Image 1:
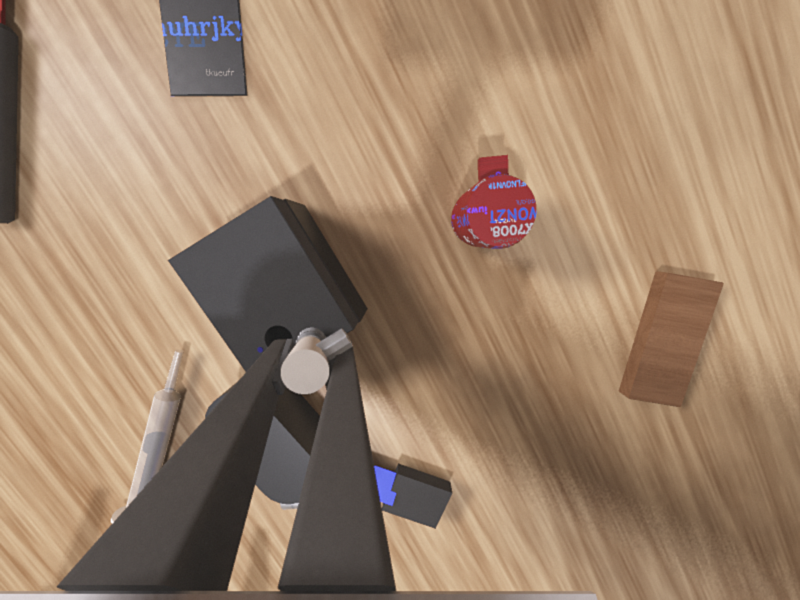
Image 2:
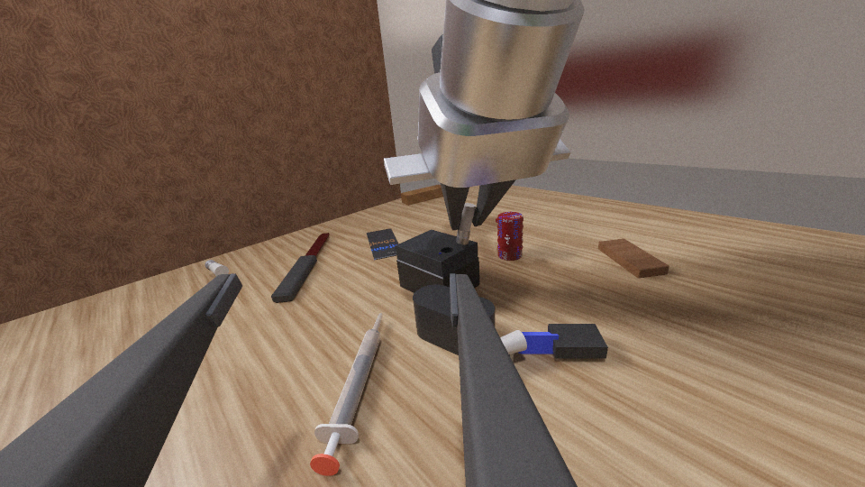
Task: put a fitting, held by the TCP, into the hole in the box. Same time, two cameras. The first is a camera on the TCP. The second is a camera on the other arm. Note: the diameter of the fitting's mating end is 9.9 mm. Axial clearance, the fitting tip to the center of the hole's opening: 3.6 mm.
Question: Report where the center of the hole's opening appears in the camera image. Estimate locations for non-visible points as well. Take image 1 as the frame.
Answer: (278, 339)
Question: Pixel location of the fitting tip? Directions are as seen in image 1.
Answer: (311, 340)
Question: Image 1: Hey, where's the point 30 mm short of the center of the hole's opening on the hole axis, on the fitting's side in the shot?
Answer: (239, 369)
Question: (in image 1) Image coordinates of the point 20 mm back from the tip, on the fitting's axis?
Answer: (308, 359)
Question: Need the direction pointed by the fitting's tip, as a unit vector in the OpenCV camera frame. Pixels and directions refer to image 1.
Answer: [-0.20, -0.18, 0.96]
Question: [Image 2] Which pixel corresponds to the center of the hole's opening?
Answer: (447, 250)
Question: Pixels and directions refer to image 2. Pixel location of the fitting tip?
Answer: (462, 242)
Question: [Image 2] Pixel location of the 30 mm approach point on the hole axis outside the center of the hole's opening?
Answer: (444, 213)
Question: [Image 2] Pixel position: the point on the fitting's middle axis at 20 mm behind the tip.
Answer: (465, 218)
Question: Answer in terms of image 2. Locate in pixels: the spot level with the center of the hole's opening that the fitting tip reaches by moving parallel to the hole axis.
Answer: (462, 246)
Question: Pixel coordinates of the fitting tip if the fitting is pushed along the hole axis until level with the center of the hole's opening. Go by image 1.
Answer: (314, 338)
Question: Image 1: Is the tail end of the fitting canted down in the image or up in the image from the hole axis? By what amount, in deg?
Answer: 1 degree up
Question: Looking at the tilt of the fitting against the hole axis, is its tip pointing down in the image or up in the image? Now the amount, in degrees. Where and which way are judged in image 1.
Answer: 1 degree down
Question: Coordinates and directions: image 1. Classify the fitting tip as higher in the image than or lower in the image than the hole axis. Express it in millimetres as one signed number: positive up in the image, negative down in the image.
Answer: 0
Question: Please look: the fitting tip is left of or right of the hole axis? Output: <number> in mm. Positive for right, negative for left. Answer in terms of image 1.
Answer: 13
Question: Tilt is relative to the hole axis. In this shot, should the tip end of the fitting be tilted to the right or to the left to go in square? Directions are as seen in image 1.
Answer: It should be tilted to the right.
